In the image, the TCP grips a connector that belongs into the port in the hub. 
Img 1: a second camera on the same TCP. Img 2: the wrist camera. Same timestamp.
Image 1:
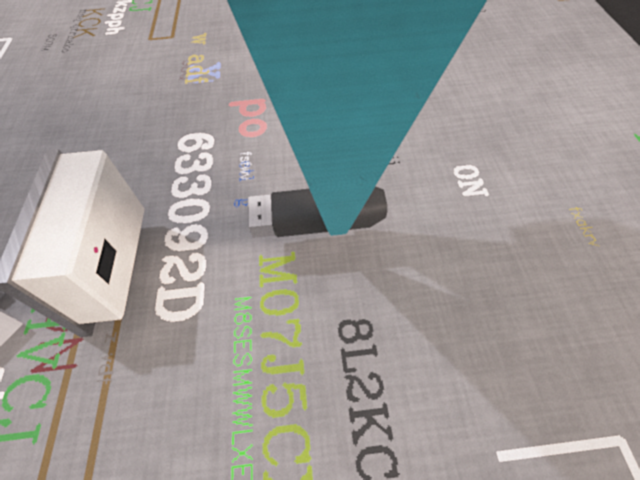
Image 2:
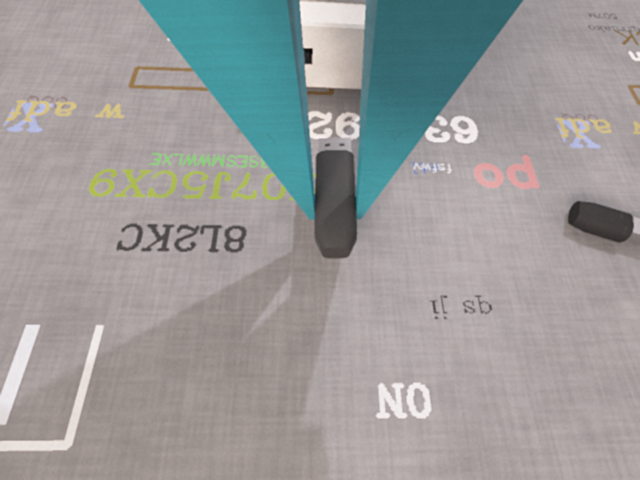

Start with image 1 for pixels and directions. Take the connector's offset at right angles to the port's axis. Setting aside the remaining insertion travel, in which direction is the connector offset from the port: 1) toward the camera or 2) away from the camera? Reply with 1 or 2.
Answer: 2
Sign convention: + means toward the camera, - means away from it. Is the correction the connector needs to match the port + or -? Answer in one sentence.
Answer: The correction is +.
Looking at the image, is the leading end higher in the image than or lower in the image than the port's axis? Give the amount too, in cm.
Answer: Higher, 1.0 cm
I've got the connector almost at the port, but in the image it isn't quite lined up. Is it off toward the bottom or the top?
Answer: top
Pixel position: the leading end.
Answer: (250, 217)
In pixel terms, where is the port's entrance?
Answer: (106, 261)
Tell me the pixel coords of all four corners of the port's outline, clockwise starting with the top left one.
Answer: (104, 237), (116, 250), (109, 285), (95, 273)
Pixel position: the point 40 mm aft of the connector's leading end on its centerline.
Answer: (362, 206)
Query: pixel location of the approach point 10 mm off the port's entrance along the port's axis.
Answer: (138, 258)
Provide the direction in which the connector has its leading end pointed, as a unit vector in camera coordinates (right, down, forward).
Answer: [-0.99, 0.10, -0.02]
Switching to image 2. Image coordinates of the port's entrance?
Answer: (297, 55)
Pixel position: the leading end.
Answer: (334, 144)
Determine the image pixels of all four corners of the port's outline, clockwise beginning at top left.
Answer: (282, 46), (312, 48), (312, 64), (283, 63)
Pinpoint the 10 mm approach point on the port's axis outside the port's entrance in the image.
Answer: (296, 71)
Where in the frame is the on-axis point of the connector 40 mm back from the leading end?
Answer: (335, 232)
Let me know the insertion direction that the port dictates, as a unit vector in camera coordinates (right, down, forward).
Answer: [0.00, -0.88, 0.48]
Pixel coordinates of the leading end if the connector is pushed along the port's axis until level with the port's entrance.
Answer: (334, 68)
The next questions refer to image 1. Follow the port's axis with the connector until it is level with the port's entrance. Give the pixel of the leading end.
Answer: (124, 230)
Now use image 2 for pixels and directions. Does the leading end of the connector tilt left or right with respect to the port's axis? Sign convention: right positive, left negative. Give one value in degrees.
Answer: 0
